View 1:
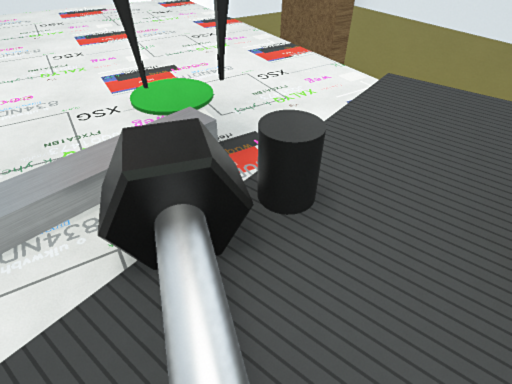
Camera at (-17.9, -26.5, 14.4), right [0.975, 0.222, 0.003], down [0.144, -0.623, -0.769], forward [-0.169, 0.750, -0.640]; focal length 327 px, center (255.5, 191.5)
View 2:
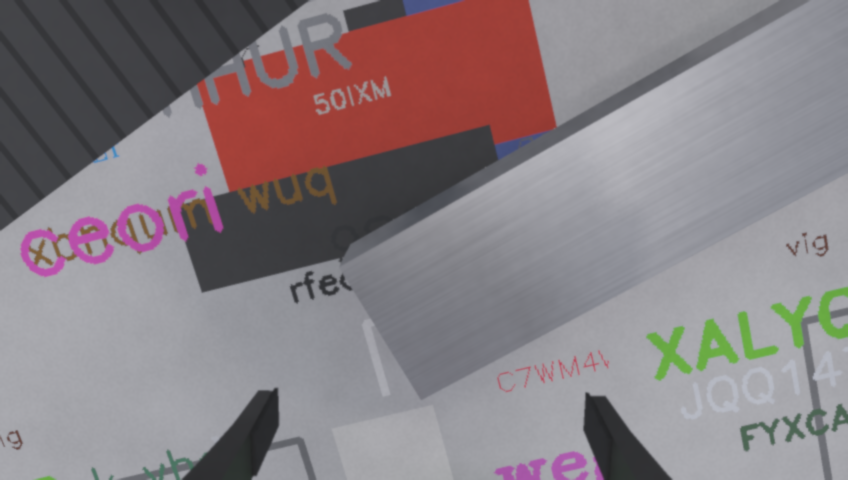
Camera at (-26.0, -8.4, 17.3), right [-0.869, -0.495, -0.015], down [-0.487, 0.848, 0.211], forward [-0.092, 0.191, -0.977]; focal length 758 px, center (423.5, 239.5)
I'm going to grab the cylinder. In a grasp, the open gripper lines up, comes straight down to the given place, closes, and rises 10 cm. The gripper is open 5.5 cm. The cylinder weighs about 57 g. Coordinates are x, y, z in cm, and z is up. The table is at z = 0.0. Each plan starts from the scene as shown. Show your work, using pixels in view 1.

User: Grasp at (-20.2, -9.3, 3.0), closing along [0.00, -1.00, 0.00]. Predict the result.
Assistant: Open fingertips: (272, 182) and (287, 134)
Their height above the table: 3.0 cm
Way in: clear.
The fingers overlap it by 2.3 cm from their tips.
Width at the pads: 3.8 cm
Once gripped, the pads press on it about 5° from head-on.
Weight: about 57 g
Center of mass: (288, 162), 0.5 cm horizontally from the middle of where it's gripped
The pads can hold that.
Answer: It's held firmly, and lifts cleanly.

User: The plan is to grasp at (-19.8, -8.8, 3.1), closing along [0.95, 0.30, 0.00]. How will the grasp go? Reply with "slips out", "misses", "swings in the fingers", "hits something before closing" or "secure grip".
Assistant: Open fingertips: (244, 152) and (329, 148)
Their height above the table: 3.1 cm
Way in: clear.
The fingers overlap it by 2.2 cm from their tips.
Width at the pads: 3.8 cm
Once gripped, the pads press on it about 10° from head-on.
Weight: about 57 g
Center of mass: (288, 162), 0.7 cm horizontally from the middle of where it's gripped
The pads can hold that.
Answer: secure grip

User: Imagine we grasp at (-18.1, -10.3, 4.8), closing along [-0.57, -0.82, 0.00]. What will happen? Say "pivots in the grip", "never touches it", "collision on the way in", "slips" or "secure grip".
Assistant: Open fingertips: (281, 162) and (345, 127)
Their height above the table: 4.8 cm
Way in: clear.
The fingers overlap it by 0.5 cm from their tips.
They meet a corner or a slope.
That's too steep for friction to hold.
Answer: slips
